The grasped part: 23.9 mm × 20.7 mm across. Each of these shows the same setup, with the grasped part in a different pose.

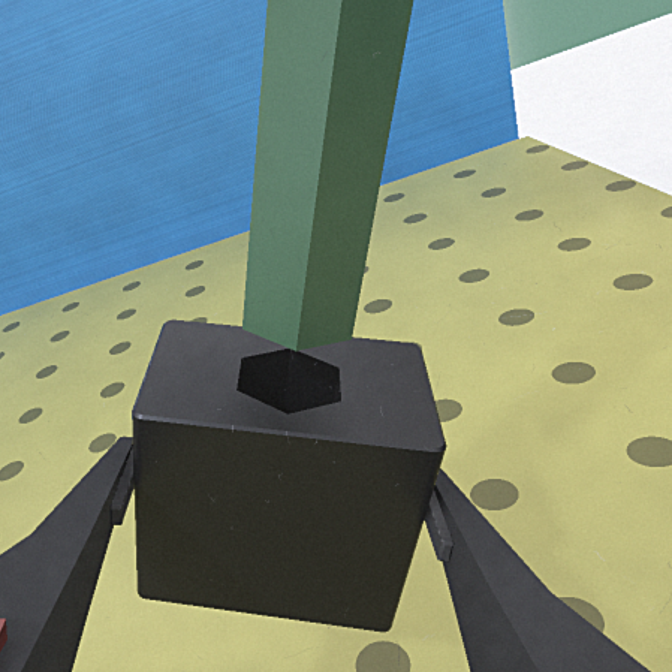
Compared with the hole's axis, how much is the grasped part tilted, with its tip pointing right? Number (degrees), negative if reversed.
0
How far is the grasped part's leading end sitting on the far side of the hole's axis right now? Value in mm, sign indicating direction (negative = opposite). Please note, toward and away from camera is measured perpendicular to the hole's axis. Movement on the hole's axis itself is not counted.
0.0
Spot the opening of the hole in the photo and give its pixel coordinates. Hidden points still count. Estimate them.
(289, 378)
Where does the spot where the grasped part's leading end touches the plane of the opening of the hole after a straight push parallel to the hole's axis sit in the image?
(289, 378)

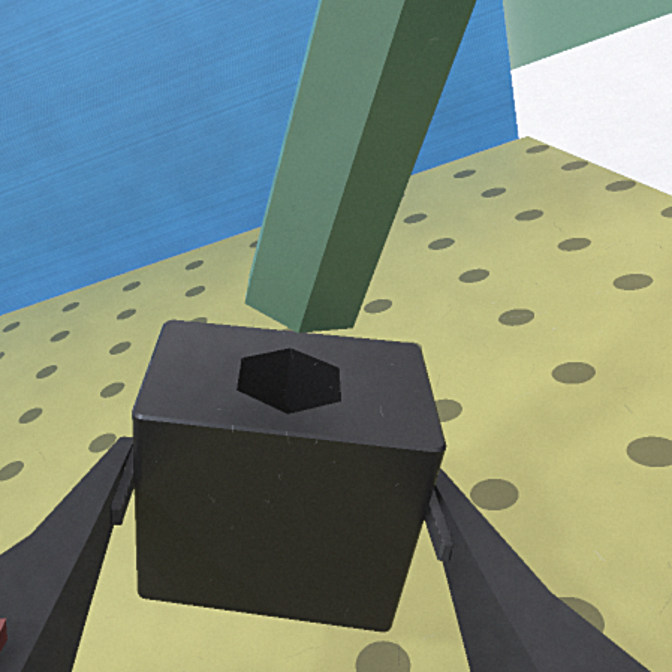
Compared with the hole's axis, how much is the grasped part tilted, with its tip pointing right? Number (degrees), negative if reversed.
-9
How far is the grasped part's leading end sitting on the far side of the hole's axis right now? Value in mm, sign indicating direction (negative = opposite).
-0.1
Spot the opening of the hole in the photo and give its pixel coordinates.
(289, 378)
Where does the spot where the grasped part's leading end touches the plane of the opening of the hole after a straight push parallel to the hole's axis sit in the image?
(289, 379)

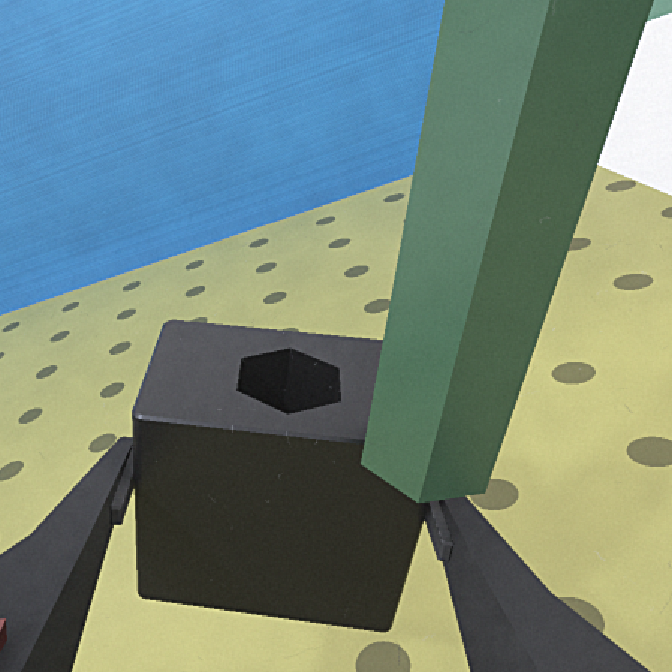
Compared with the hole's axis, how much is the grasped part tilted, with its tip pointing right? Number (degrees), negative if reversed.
2
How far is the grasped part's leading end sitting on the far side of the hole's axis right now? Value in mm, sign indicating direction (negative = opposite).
-16.4
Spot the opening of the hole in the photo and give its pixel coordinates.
(289, 378)
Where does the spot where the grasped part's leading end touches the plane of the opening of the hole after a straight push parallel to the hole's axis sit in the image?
(423, 458)

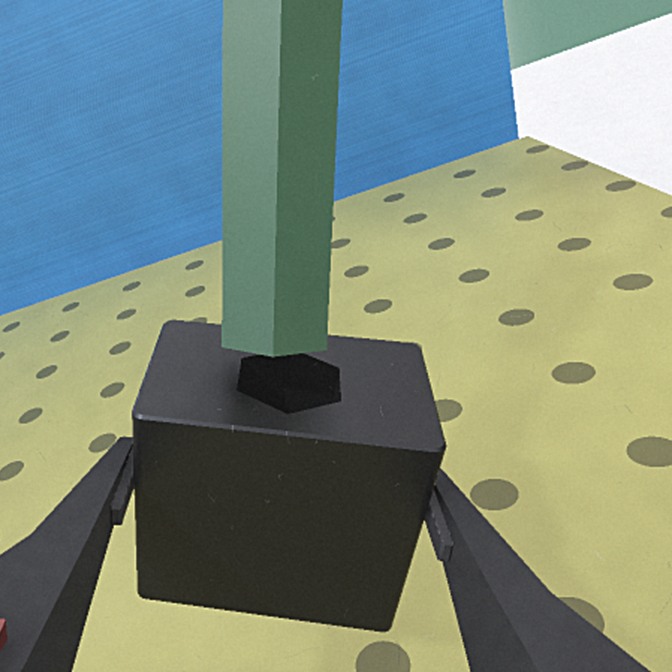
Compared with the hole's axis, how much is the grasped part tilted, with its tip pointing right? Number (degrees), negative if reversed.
5
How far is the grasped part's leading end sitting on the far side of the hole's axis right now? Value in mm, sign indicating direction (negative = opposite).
2.6
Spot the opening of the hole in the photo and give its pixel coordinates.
(289, 378)
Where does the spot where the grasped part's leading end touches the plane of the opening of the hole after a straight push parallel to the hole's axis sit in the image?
(271, 369)

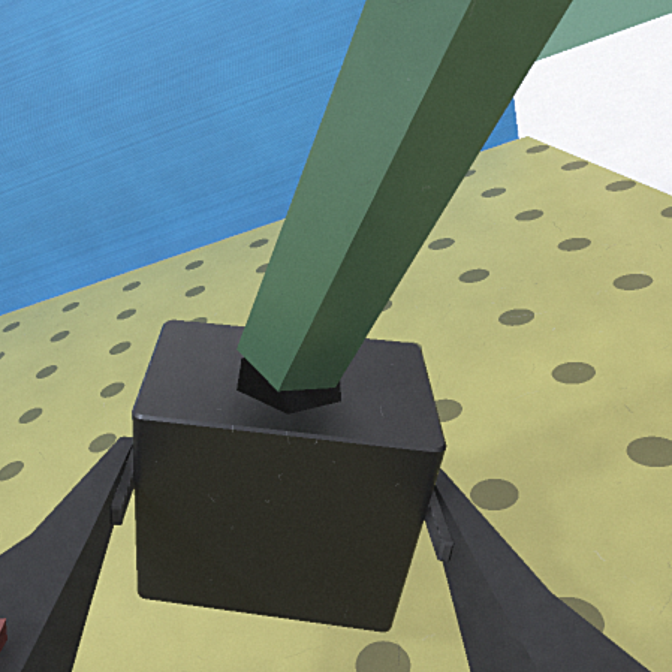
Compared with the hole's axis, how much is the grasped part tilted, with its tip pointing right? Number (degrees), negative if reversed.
-12
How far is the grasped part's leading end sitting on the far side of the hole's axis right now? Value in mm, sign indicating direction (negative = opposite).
-0.1
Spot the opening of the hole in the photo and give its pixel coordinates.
(289, 378)
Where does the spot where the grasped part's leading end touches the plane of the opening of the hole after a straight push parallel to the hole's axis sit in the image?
(288, 378)
